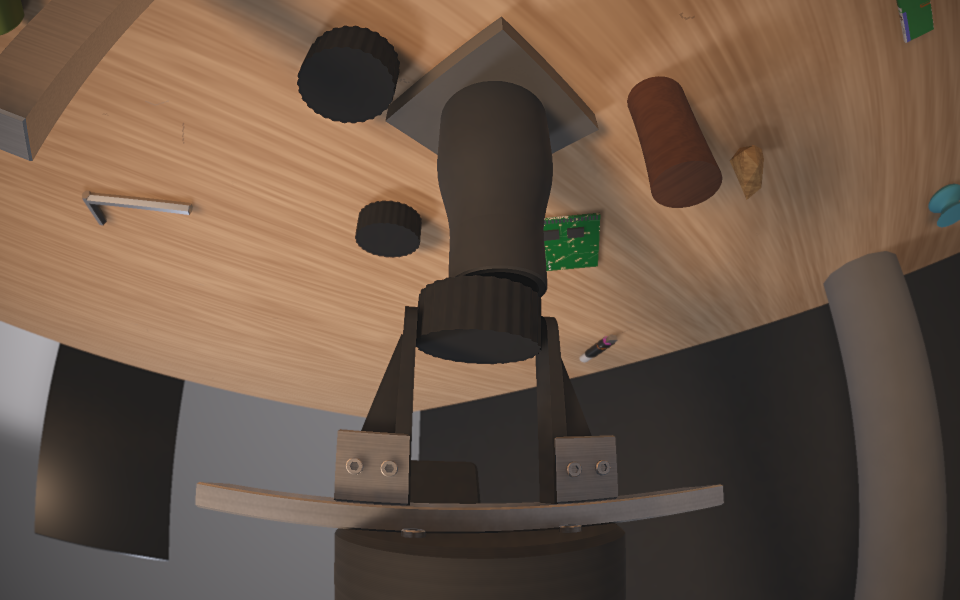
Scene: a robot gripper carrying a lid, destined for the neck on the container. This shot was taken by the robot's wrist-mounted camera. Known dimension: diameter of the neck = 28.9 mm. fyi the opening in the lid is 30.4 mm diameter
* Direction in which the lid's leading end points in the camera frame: [0.05, -0.93, 0.38]
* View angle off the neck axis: 65°
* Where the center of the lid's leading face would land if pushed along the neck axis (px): (480, 290)
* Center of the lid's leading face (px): (480, 301)
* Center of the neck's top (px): (497, 291)
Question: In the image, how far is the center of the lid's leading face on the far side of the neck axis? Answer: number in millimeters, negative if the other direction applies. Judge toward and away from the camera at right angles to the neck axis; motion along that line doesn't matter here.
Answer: -0.8
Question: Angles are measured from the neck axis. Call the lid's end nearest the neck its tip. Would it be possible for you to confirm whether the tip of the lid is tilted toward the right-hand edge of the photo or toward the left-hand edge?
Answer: It is tilted toward the right-hand edge.
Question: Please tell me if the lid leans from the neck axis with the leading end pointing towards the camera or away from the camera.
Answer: Towards
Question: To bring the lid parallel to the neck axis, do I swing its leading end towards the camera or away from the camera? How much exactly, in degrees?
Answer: Away, 2°
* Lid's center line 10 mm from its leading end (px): (478, 335)
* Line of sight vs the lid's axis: 68°
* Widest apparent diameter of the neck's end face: 96 px
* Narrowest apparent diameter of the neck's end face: 41 px
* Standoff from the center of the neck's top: 3.6 mm
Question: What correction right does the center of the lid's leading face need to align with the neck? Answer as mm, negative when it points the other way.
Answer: 5.1
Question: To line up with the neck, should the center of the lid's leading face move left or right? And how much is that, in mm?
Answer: Right, 5.1 mm
